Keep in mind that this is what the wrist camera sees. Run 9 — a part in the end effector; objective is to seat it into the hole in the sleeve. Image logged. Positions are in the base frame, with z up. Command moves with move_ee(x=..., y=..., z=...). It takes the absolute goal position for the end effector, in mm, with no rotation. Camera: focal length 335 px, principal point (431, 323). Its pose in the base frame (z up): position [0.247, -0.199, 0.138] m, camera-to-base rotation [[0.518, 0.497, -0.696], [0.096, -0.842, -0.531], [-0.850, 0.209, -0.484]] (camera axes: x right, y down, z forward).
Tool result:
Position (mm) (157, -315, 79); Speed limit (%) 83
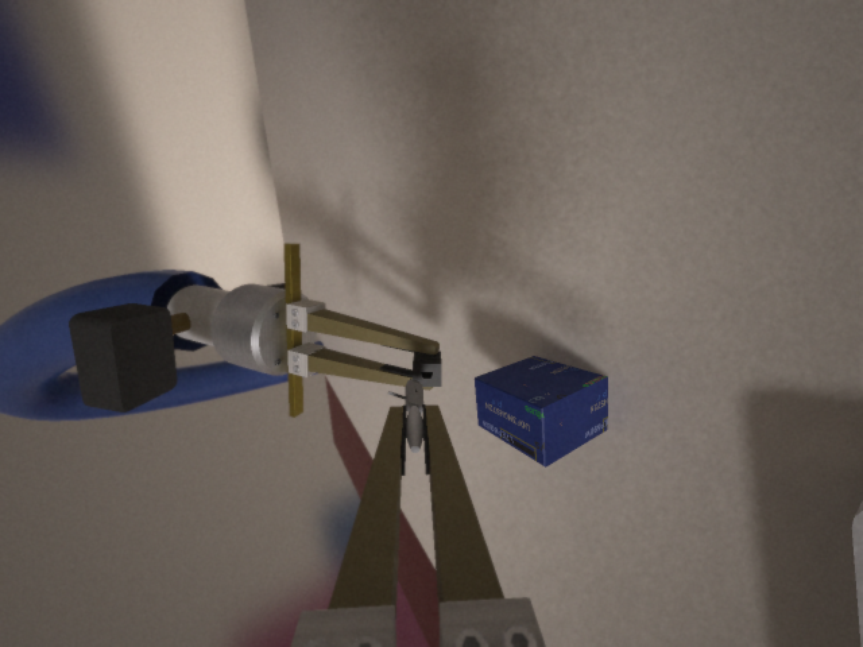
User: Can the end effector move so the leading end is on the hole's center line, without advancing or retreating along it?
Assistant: move_ee(x=160, y=-313, z=73)
